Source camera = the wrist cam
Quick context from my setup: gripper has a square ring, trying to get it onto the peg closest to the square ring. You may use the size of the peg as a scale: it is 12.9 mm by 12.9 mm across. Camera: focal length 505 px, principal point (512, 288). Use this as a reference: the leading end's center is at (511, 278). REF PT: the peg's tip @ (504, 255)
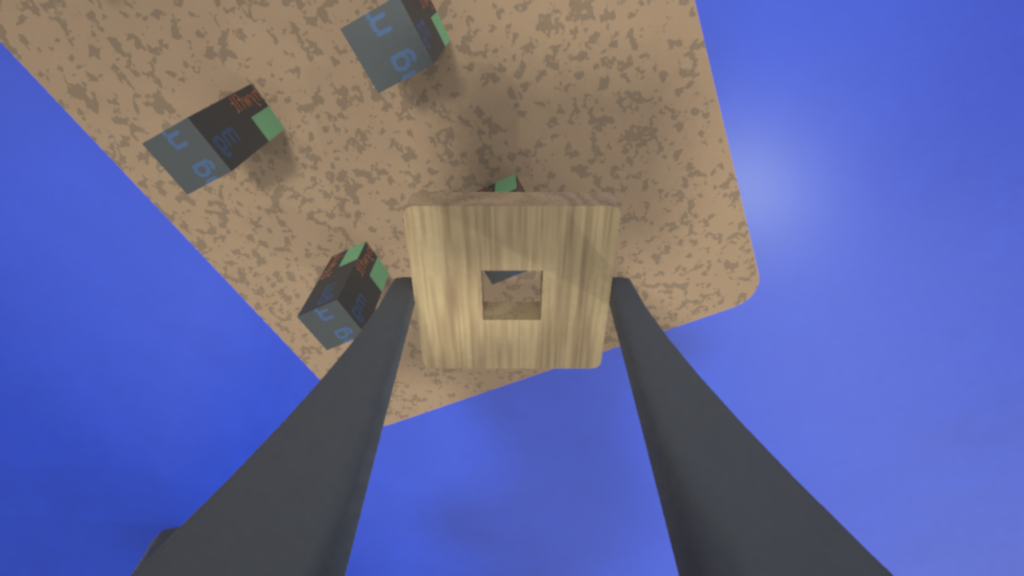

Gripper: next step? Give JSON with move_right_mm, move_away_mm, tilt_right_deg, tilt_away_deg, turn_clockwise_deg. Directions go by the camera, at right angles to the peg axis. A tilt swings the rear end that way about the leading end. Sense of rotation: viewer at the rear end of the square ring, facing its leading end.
{"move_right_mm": -2.0, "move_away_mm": -5.4, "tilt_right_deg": 0, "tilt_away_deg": 0, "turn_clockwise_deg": -25}
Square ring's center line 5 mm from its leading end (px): (511, 289)
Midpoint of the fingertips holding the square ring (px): (512, 285)
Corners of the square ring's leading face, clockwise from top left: (408, 191), (615, 191), (596, 348), (427, 348)
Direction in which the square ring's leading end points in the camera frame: [0.00, -0.56, 0.83]
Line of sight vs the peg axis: 30°
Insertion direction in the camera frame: [0.00, -0.56, 0.83]
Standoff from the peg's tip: 1.9 mm
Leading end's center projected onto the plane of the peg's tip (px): (511, 274)
